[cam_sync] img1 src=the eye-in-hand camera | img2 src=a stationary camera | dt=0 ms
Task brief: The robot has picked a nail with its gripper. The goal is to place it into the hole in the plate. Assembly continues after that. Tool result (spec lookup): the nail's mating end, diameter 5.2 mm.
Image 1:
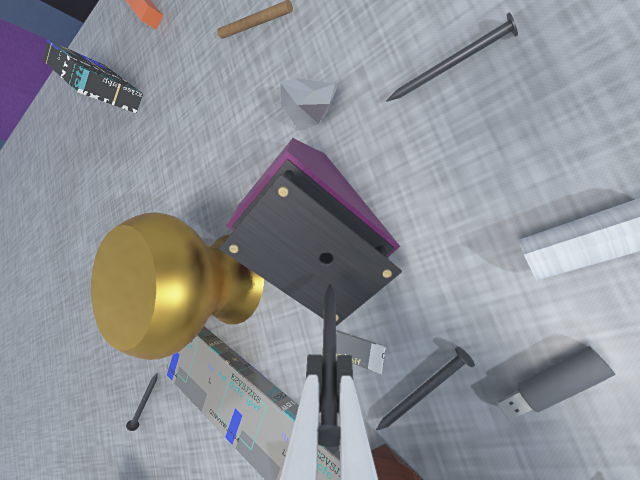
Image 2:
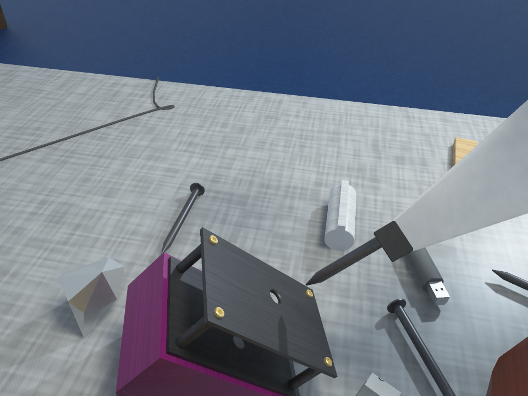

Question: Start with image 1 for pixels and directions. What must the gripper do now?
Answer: Swing the nail's rear end 5° toward the viewer, pivoting on its tip. Move the nail 2 mm to the left and 4 mm toward the viewer. Then guide it straight in.
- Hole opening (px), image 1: (326, 259)
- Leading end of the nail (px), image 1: (329, 284)
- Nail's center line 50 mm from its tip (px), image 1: (329, 381)
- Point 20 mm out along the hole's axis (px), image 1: (325, 283)
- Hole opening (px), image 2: (275, 296)
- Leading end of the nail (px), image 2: (306, 284)
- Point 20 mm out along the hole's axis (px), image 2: (306, 273)
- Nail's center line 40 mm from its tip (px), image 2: (378, 242)
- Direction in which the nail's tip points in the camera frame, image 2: [-0.74, 0.54, 0.40]
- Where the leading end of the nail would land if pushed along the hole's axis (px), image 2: (282, 302)
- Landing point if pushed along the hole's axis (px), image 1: (330, 265)
